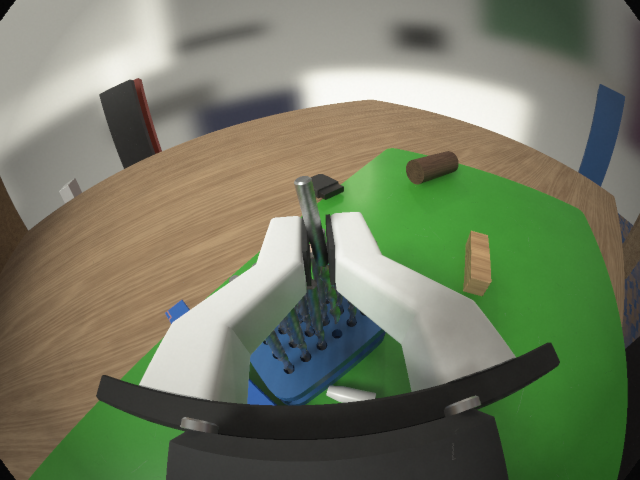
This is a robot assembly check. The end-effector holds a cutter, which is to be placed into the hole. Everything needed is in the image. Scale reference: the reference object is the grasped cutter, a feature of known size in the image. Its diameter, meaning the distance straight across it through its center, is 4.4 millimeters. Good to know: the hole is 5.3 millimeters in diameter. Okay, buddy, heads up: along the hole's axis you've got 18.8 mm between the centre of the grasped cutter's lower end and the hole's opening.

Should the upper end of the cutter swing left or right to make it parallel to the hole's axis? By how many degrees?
5° right
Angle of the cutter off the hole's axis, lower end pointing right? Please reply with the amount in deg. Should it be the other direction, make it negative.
5
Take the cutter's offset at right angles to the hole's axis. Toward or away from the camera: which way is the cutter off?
Toward the camera
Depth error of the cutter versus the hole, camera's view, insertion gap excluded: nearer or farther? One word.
nearer
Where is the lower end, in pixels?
[336, 319]
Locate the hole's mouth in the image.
[337, 333]
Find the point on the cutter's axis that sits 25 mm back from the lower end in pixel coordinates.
[327, 282]
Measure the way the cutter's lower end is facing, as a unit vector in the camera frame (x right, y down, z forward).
[0.18, 0.75, 0.63]
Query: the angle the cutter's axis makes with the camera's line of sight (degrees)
31
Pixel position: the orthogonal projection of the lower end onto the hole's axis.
[335, 314]
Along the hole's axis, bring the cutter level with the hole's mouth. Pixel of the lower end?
[337, 339]
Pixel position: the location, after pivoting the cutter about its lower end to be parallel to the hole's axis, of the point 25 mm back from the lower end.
[334, 282]
